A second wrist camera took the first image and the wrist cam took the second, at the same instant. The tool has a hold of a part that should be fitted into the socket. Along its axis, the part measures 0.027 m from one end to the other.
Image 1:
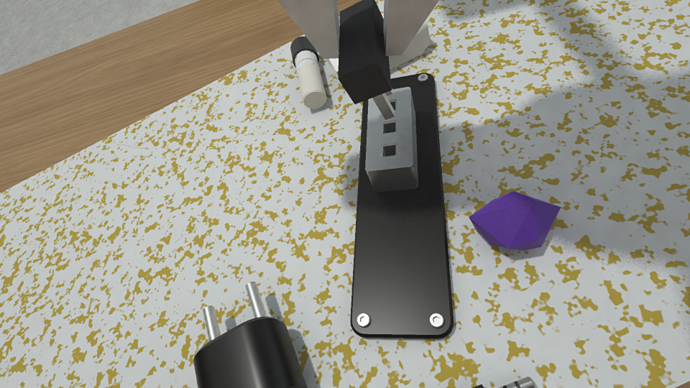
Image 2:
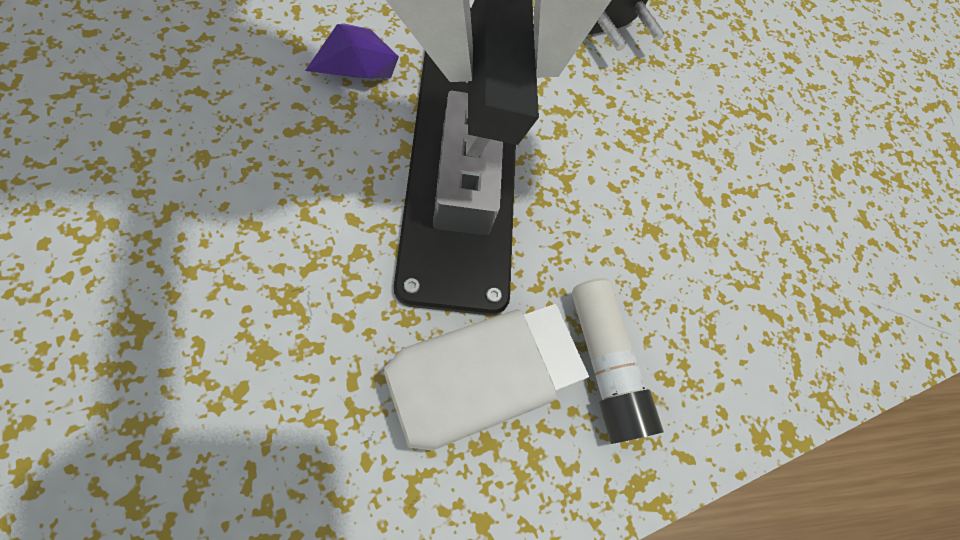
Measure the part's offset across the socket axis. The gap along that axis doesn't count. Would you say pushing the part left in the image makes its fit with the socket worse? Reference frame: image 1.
No
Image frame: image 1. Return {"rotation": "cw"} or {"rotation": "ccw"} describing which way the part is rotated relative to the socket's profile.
{"rotation": "ccw"}
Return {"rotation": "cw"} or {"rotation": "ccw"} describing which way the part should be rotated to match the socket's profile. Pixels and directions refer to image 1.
{"rotation": "cw"}
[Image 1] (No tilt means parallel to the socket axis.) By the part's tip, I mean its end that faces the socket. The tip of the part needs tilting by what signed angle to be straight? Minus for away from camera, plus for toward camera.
-4.0°
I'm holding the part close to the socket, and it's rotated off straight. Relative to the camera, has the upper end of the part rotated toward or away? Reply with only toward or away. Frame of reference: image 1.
away
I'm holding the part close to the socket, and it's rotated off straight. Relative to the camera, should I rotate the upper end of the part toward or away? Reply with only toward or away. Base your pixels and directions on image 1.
toward
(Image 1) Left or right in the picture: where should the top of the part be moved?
Right
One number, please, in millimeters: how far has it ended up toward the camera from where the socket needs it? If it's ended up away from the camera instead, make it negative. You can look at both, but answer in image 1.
-0.9 mm
